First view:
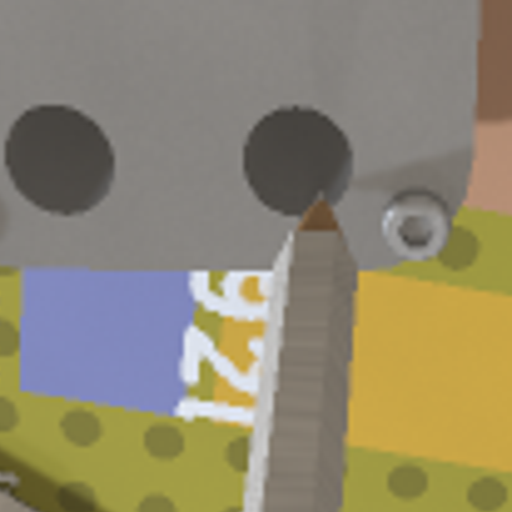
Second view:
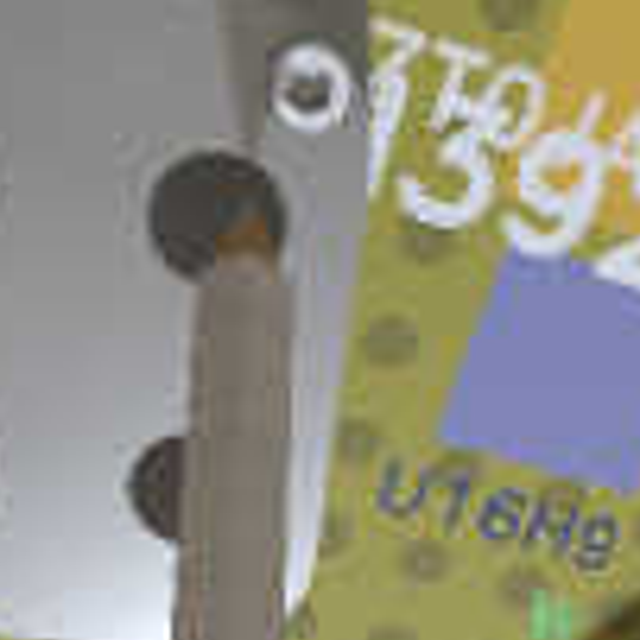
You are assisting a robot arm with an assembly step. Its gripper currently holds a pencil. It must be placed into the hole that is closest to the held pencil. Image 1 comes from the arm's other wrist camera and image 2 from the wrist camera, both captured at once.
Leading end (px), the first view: (322, 196)
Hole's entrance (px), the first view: (298, 163)
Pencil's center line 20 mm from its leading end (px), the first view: (312, 302)
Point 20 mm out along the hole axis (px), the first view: (285, 266)
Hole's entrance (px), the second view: (217, 222)
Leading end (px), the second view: (248, 209)
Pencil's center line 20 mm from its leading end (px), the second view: (241, 351)
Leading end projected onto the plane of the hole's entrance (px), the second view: (249, 194)
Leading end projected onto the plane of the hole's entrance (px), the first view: (323, 185)

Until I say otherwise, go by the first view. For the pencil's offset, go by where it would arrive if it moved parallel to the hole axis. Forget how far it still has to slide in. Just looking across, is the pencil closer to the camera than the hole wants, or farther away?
farther away

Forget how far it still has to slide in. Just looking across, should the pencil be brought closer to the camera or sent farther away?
closer

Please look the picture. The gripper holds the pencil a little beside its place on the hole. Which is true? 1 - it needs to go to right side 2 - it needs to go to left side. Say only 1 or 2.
2

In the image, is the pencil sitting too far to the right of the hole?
Yes
